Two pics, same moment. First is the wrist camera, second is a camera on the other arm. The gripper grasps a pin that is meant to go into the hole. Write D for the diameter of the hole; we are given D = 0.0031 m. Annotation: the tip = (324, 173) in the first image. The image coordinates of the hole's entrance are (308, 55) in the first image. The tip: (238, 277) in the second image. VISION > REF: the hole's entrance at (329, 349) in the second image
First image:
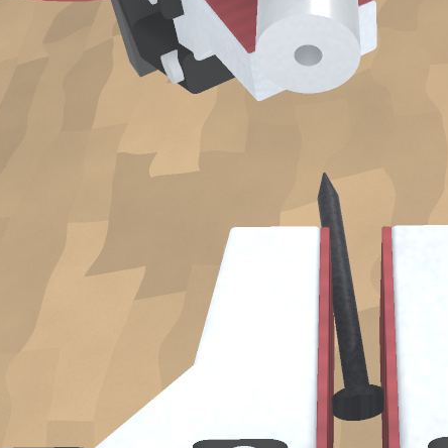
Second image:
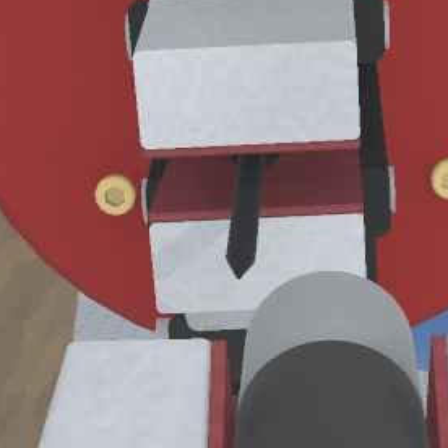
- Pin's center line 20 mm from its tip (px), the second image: (250, 174)
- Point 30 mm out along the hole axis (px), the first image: (308, 286)
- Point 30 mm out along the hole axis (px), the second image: (326, 213)
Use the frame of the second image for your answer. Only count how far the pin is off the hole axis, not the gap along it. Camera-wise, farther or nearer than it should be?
Nearer
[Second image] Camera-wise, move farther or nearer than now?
Farther
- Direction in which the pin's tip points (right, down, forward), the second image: [0.00, 0.48, -0.88]
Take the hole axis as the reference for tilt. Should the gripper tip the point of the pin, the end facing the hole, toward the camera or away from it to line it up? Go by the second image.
Toward the camera
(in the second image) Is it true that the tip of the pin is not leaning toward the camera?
Yes
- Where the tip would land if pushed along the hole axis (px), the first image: (323, 98)
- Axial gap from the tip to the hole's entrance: 11 mm
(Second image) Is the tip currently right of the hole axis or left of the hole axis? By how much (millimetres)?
Left, 7 mm
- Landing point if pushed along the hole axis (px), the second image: (230, 335)
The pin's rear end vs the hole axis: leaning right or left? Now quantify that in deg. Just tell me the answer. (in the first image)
Right, 6 degrees
